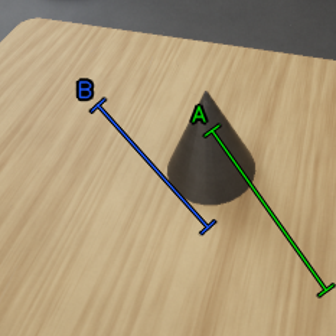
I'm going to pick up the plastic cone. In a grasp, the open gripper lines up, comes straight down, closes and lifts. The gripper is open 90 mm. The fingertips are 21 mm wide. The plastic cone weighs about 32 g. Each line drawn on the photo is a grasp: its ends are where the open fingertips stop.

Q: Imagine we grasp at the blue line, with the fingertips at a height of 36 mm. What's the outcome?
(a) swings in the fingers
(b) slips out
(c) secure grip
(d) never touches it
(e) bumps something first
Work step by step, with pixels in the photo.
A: Open fingertips: [97, 105] and [207, 227]
Way in: clear.
Between the pads: nothing. They close 16 mm to the side of it.
Answer: d
